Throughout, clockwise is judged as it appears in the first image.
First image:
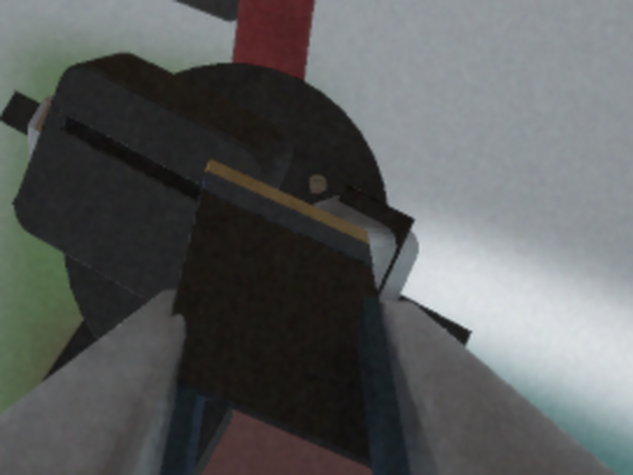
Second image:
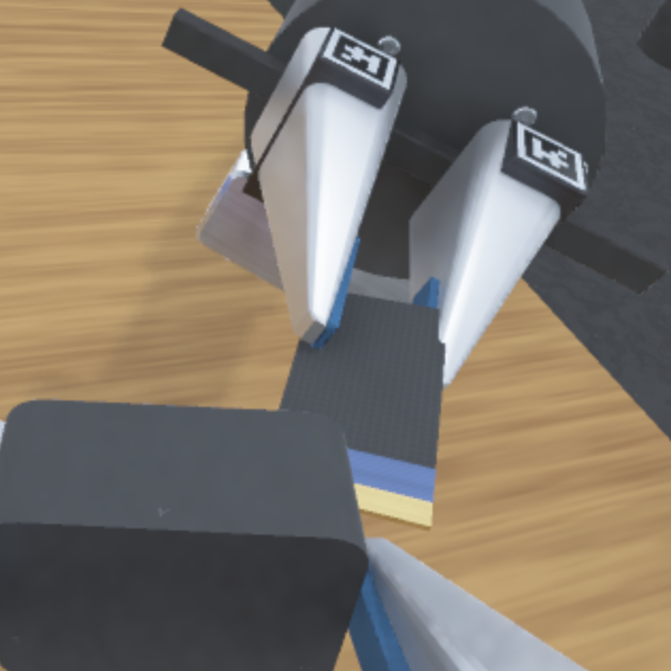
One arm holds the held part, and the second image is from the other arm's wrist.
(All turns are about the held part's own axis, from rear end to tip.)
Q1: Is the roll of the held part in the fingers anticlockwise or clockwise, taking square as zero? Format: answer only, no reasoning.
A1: Clockwise

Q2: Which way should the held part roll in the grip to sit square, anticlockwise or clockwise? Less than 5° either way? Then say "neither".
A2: Anticlockwise
